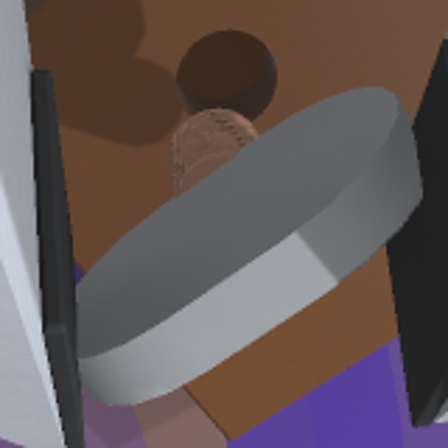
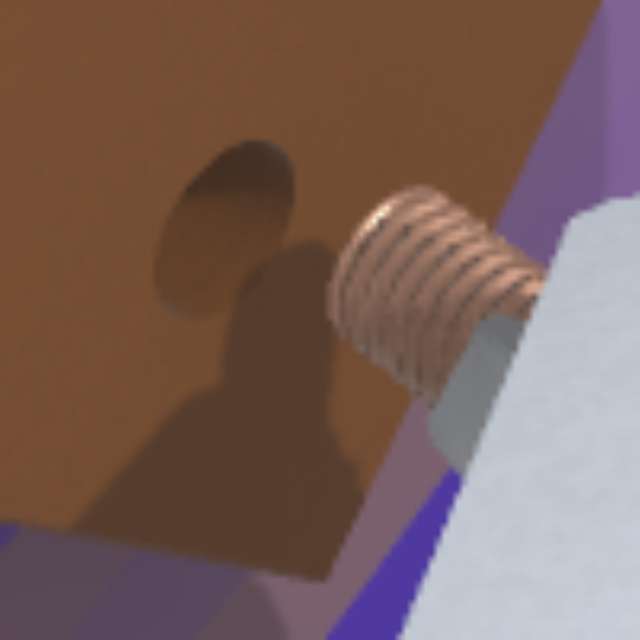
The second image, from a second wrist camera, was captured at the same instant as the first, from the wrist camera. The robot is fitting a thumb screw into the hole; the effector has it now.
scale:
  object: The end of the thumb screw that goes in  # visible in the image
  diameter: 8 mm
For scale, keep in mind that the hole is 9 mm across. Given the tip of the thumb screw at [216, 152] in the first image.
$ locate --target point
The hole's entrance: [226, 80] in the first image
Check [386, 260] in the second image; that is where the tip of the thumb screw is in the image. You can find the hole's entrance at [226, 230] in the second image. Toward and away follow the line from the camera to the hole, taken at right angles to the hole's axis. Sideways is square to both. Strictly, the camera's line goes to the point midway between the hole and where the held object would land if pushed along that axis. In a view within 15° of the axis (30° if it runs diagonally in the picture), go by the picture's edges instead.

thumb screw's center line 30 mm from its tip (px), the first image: [242, 295]
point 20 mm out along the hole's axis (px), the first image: [253, 165]
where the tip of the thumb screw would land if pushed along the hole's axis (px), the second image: [290, 199]
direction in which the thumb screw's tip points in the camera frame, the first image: [0.03, -0.49, 0.87]
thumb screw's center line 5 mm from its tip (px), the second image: [456, 313]
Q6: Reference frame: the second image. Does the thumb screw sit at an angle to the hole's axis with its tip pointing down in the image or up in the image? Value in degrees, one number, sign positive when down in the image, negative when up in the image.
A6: -4
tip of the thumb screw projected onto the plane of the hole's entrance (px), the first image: [208, 124]
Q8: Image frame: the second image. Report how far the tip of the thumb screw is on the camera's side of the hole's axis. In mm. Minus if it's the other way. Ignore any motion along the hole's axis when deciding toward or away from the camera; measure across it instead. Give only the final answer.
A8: -3.2
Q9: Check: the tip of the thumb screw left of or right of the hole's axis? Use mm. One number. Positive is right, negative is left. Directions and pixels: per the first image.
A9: -2.6
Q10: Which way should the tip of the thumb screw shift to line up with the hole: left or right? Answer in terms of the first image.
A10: right
